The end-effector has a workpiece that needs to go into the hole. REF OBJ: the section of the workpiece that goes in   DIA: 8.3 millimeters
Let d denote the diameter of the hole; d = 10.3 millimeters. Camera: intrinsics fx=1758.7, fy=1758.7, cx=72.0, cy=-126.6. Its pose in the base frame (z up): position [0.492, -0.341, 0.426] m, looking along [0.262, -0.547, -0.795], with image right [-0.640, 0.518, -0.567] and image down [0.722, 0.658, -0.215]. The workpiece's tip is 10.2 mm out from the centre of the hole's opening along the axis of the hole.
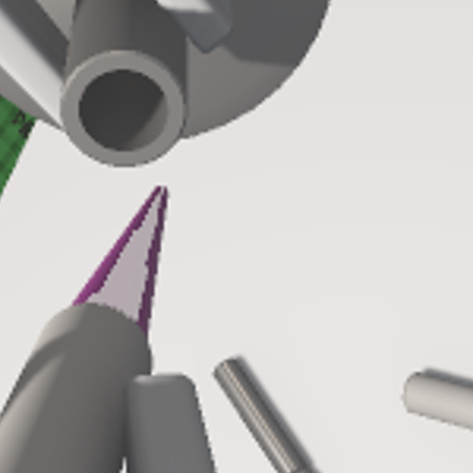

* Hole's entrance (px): (123, 110)
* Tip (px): (161, 192)
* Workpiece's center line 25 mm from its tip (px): (129, 272)
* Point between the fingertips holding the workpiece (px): (36, 424)
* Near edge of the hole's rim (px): (125, 69)
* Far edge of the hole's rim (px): (121, 151)
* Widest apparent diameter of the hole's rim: 90 px
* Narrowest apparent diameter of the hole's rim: 81 px
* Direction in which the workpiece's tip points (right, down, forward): [0.17, -0.13, 0.98]
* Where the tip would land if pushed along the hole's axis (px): (161, 151)
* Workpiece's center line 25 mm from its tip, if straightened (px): (158, 314)
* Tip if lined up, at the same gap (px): (120, 150)
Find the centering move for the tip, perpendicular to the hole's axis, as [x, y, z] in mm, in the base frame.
[-0.9, -4.8, 4.5]
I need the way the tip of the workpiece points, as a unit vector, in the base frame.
[0.05, -0.53, -0.85]
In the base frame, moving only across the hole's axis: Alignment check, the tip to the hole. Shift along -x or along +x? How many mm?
1 mm -x
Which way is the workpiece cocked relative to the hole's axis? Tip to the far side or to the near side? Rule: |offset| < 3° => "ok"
Far side
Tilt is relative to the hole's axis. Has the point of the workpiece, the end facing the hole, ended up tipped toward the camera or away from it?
Away from it
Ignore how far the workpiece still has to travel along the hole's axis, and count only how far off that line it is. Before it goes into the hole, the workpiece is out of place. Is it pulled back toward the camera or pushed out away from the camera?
Pushed out
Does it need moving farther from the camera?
No.
